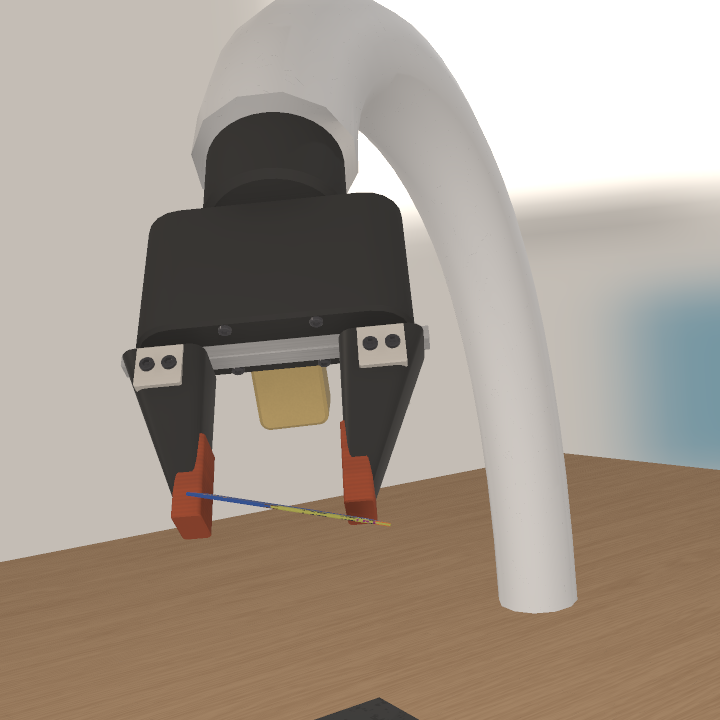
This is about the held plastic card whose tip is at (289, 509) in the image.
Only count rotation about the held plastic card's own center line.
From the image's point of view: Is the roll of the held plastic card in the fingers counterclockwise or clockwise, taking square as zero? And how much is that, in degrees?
14° clockwise
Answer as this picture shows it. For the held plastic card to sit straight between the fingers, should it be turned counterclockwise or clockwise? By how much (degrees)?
14° counterclockwise
